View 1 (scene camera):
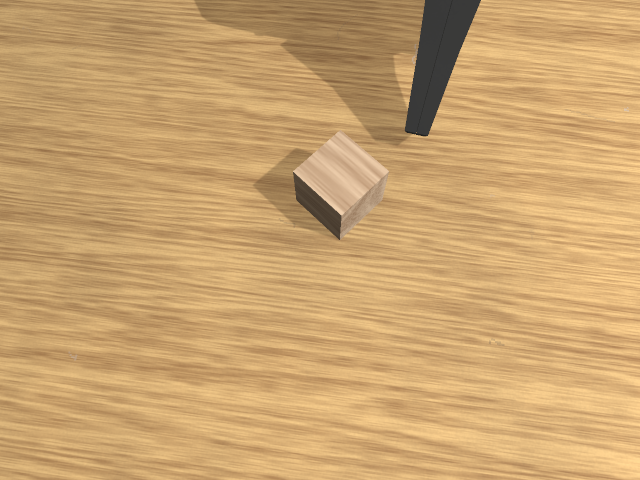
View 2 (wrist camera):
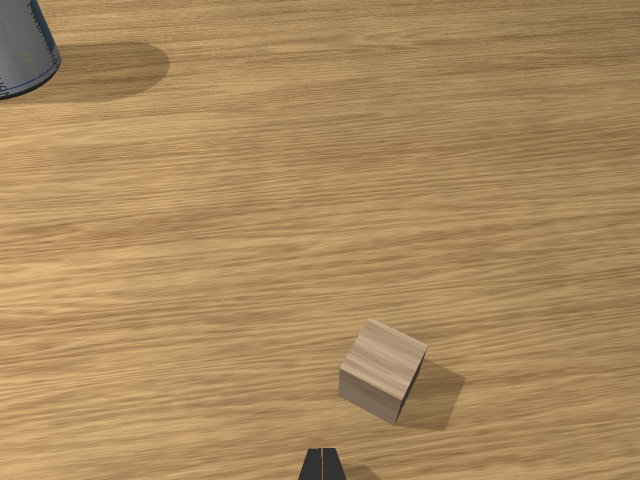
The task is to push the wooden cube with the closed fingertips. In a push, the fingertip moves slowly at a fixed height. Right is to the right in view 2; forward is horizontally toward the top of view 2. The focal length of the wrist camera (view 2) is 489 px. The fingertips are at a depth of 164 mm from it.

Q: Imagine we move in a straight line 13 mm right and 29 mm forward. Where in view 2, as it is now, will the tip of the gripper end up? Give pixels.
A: [355, 381]

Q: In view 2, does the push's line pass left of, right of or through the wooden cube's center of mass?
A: Left of it

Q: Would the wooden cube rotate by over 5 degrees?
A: Yes.

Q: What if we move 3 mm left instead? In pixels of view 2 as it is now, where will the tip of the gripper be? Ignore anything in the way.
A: [312, 464]
